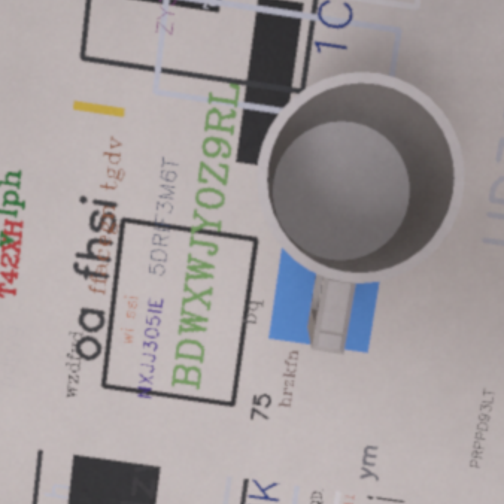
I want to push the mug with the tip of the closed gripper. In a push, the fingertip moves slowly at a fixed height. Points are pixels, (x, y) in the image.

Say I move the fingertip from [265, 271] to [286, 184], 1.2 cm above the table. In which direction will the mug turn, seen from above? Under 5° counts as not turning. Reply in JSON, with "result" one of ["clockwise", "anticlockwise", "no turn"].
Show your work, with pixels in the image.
In the image, it goes mostly up.
The center of mass is at [345, 203]. Projected to the push's height, it's at [340, 205].
The push's line passes left of the center of mass.
Pushing up, left of the center of mass, turns it clockwise.
Answer: {"result": "clockwise"}
